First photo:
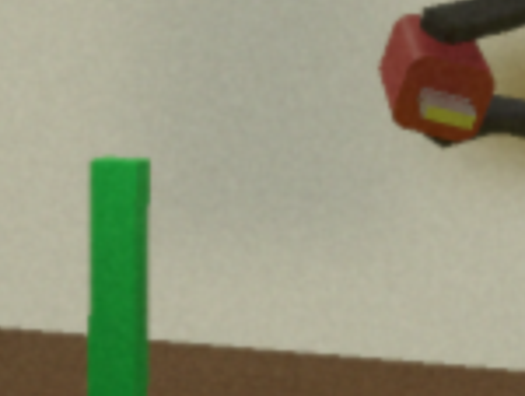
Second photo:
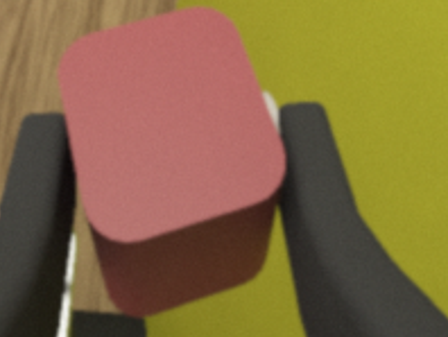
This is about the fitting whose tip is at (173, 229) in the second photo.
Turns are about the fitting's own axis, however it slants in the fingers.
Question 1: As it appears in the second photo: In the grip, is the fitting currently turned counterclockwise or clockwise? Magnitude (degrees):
counterclockwise, 14 degrees
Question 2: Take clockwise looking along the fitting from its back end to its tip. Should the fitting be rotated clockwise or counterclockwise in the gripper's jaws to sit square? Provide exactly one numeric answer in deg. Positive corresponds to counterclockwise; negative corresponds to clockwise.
-14
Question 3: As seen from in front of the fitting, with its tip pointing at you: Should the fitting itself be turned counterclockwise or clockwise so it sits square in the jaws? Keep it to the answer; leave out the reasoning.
counterclockwise
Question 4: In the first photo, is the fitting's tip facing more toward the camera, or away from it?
toward
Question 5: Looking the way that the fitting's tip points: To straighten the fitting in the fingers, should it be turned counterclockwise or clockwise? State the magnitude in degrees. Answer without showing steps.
clockwise, 14 degrees
